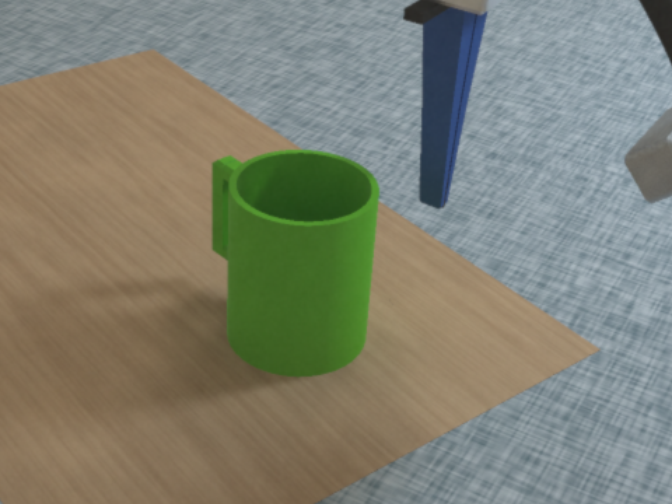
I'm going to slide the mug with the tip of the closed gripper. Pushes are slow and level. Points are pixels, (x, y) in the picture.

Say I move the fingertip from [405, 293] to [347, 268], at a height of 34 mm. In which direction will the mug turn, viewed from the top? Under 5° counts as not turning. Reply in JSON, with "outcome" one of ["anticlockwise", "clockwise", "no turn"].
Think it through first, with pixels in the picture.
In the picture, it goes mostly left.
The center of mass is at [291, 265]. Projected to the push's height, it's at [291, 271].
The push's line passes above the center of mass.
Pushing left, above the center of mass, turns it counterclockwise.
Answer: {"outcome": "anticlockwise"}
